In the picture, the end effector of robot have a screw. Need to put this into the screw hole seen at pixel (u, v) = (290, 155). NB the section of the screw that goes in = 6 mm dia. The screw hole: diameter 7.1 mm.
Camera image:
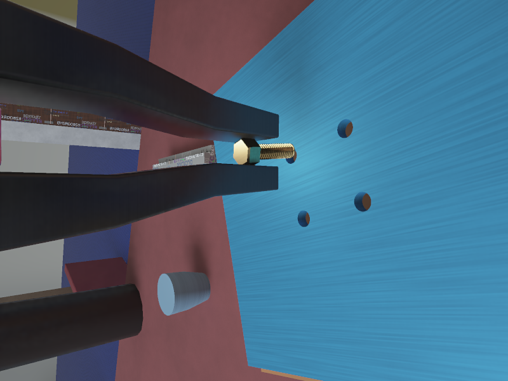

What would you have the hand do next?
Swing the screw's tail end 6° toward the top of the picture, pivoting on its leading end. Move the screw 2.1 mm toward the bottom of the picture and 11.3 mm away from the viewer. Then slide it straight in.
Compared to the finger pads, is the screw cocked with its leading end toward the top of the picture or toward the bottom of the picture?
Up
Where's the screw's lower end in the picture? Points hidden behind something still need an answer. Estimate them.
(290, 150)
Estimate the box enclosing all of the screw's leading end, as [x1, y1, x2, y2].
[284, 143, 295, 158]
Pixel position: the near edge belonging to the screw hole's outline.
(296, 156)
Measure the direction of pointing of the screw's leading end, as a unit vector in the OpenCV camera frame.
[0.78, -0.10, 0.62]
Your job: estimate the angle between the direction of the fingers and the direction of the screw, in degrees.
6
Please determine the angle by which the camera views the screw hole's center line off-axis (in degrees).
46
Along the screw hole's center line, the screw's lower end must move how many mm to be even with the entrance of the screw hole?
11.9 mm
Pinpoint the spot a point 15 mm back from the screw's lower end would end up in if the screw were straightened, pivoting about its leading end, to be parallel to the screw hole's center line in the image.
(260, 147)
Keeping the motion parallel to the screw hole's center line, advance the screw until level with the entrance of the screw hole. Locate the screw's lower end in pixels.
(310, 152)
